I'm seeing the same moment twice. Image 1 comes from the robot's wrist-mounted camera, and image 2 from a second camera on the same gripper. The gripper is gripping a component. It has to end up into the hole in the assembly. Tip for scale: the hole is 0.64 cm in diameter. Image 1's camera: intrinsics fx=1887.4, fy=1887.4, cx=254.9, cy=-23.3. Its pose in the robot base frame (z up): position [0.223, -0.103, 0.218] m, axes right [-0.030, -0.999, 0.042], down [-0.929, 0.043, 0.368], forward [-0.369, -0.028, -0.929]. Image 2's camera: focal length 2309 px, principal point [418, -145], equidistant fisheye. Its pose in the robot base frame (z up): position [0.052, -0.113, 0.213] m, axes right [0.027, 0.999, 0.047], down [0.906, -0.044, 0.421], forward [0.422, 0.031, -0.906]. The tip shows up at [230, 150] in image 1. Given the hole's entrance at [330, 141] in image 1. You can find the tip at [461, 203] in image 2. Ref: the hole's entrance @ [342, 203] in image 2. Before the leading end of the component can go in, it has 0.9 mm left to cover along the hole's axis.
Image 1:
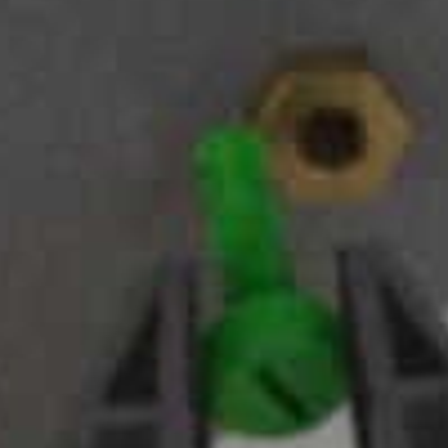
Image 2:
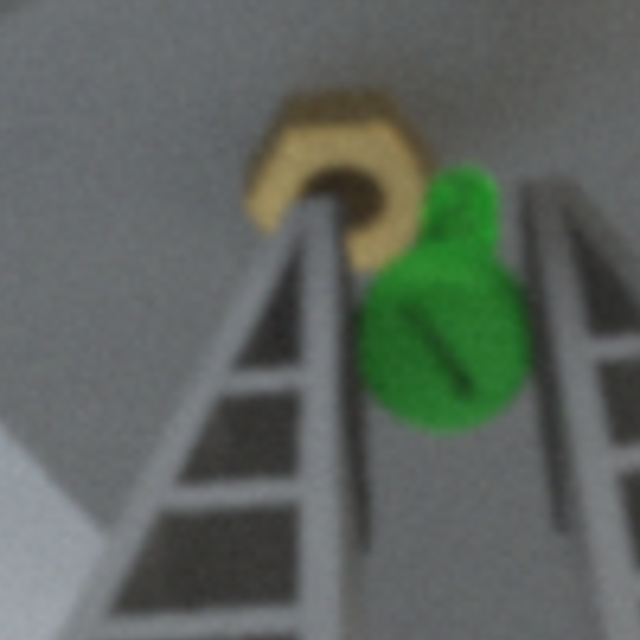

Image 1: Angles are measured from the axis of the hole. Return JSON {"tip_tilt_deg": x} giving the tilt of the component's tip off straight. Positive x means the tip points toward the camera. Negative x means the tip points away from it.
{"tip_tilt_deg": 14}
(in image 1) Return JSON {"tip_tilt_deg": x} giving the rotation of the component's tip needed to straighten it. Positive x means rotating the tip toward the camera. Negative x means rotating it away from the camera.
{"tip_tilt_deg": -14}
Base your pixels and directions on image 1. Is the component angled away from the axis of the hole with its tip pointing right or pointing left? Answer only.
left
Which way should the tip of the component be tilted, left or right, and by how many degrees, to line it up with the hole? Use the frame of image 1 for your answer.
Right, 5 degrees
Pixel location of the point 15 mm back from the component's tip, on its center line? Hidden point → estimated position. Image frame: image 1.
[255, 270]
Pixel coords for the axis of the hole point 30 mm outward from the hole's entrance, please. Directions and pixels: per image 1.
[362, 324]
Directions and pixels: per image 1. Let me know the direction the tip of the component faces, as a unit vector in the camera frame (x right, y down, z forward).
[-0.15, -0.58, 0.80]
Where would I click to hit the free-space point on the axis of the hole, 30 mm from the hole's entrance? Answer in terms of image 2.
[350, 461]
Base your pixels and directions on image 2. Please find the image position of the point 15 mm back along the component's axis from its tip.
[451, 277]
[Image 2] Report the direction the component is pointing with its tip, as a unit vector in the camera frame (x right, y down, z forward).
[0.06, -0.19, 0.98]
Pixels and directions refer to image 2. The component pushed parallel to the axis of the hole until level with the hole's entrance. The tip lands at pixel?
[460, 197]
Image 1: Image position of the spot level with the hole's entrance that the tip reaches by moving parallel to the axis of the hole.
[229, 146]
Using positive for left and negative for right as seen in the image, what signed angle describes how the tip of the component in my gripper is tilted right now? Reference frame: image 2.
-5°
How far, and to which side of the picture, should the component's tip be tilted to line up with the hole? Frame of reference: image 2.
5° to the left
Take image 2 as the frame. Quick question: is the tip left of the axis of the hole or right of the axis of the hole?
right
